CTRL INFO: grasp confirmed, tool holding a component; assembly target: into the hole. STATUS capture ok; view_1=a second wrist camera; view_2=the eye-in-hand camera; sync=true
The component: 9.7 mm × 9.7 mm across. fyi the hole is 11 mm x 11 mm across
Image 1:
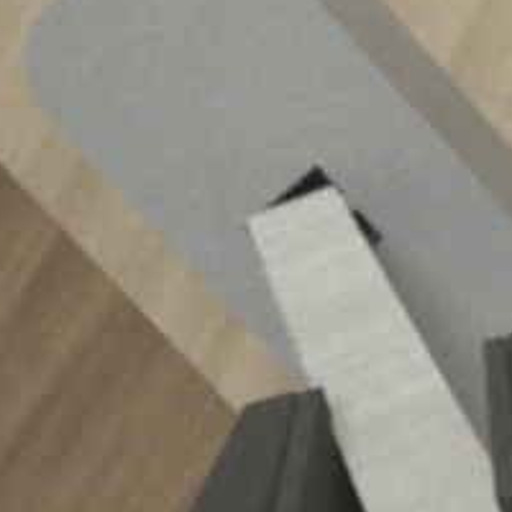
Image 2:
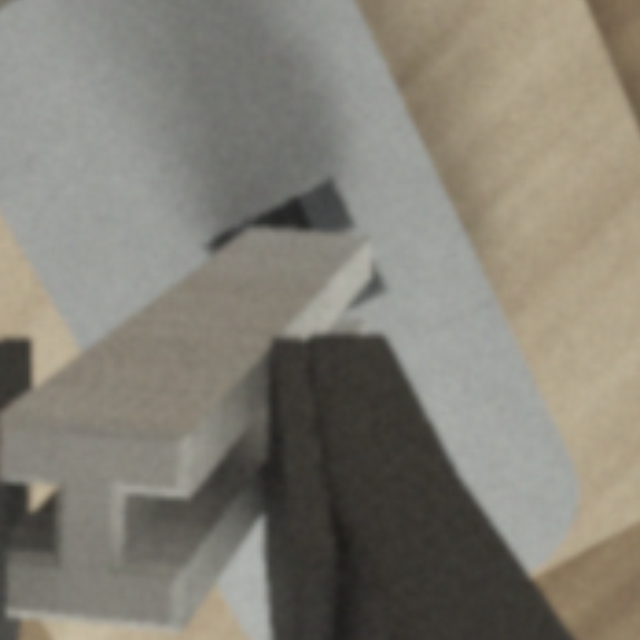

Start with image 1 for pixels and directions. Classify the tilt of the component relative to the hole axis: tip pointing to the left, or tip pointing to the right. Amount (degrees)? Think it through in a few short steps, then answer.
Tip at (301, 237)
30 mm back along its center line: (373, 387)
If it were straight, that would be at (217, 340)
The difference has a component of 144.1 px to the right
At about 11.27 px/mm, that's 144.1 / 11.27 = 12.8 mm
Its tail end leans asin(12.8 / 30) = 25° that way, so its tip points to the left
Answer: left, 25°

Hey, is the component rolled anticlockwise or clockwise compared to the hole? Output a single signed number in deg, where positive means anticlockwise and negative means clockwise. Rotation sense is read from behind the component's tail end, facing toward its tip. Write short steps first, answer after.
Across its tip, its midline runs from (263, 252) to (339, 222)
Matched to the hole, that would run from (272, 265) to (330, 209)
So it's rolled about 27° clockwise
Answer: -27

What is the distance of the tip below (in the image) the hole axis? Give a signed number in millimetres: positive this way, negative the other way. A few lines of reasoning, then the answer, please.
Tip at (301, 237), hole at (314, 234)
Gap along the axis ≈ 3.0 mm
Pushed straight in, it lands at (308, 229)
Its miss has a component of 5.2 px toward the top of the picture
Scale that way ≈ 8.7 px/mm
Offset = 5.2 / 8.7 = 0.6 mm
Answer: -0.6

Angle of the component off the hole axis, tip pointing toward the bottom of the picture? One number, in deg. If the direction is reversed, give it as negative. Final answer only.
-11

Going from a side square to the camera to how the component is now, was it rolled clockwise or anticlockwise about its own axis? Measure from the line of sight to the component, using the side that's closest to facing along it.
clockwise
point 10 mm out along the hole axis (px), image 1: (291, 263)
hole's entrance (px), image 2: (297, 266)
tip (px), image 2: (309, 292)
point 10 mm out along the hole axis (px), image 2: (321, 328)
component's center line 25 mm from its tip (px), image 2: (240, 364)
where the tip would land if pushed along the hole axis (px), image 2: (302, 274)

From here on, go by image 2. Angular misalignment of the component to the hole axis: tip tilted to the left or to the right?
right

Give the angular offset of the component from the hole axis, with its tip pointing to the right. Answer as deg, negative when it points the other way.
14
